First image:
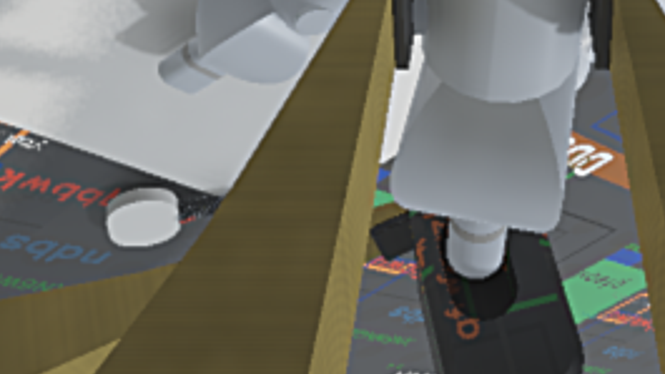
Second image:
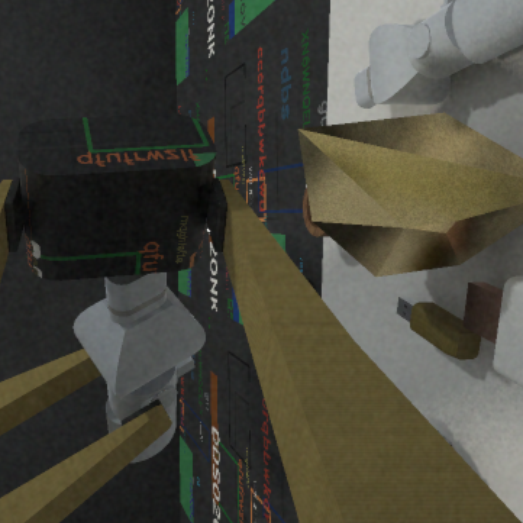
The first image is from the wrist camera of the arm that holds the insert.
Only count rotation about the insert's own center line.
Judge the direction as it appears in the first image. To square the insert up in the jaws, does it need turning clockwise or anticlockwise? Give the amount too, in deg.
Anticlockwise, 9°
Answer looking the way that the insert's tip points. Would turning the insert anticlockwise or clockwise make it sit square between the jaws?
Anticlockwise
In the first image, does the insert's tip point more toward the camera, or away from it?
Away
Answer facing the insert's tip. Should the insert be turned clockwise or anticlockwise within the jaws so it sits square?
Clockwise
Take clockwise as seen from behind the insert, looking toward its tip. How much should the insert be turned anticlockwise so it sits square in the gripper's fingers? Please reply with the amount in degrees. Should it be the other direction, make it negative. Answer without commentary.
+9
